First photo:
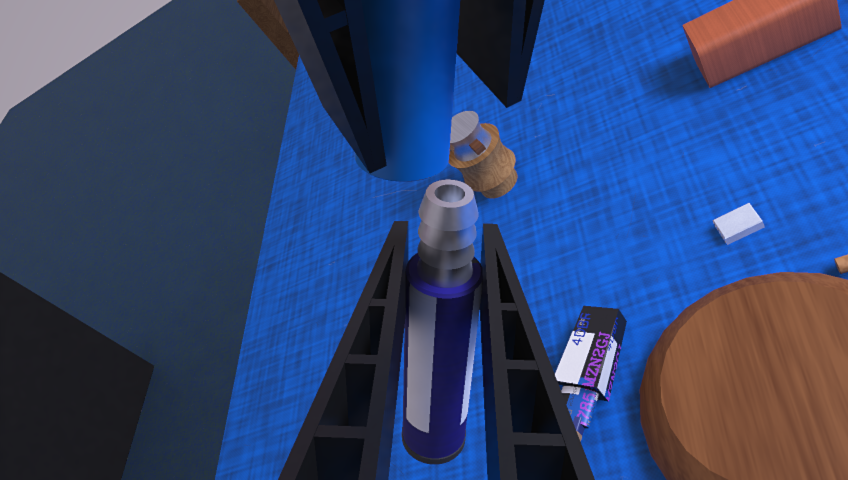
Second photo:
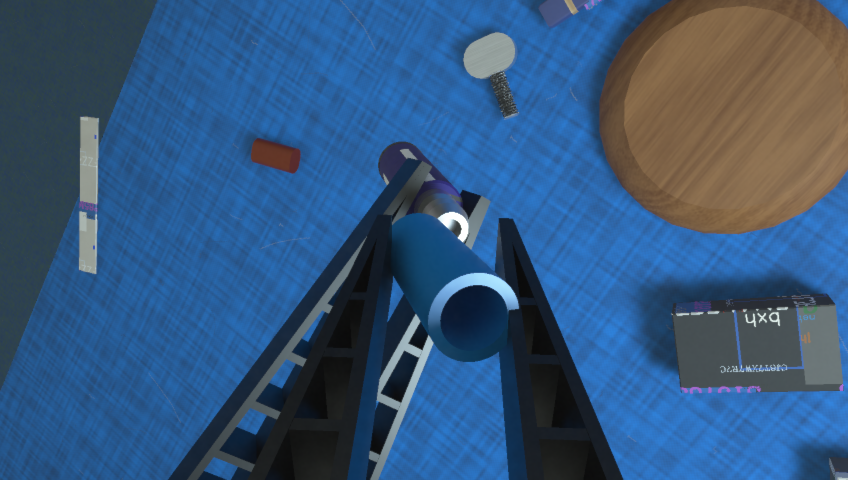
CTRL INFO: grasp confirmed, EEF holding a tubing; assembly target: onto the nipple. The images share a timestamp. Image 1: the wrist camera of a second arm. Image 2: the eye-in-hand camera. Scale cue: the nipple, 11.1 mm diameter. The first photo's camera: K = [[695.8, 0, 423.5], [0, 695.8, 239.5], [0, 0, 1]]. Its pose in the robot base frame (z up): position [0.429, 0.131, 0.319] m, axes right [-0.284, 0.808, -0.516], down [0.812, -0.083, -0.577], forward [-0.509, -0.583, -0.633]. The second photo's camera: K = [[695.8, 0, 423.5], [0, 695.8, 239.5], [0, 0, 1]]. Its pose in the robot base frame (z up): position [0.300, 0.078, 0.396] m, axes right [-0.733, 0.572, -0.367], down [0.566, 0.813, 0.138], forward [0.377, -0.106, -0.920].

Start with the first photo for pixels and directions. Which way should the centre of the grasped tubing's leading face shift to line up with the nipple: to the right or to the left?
right
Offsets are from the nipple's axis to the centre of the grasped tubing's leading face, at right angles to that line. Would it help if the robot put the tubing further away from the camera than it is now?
Yes
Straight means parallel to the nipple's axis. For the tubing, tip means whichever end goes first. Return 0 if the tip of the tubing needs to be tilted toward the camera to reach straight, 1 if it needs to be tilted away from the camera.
1
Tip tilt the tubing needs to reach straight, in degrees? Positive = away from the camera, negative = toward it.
+4°
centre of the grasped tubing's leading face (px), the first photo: (401, 158)
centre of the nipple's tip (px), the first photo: (449, 193)
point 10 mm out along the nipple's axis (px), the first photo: (453, 145)
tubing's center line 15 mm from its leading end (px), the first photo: (404, 72)
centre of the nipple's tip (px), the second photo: (450, 230)
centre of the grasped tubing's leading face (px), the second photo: (416, 247)
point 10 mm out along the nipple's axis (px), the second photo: (460, 243)
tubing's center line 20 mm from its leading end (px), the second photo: (439, 274)
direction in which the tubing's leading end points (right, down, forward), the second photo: [-0.23, -0.26, 0.94]
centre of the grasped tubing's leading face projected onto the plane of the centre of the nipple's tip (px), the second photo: (408, 232)
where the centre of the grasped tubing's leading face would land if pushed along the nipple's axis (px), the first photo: (401, 208)
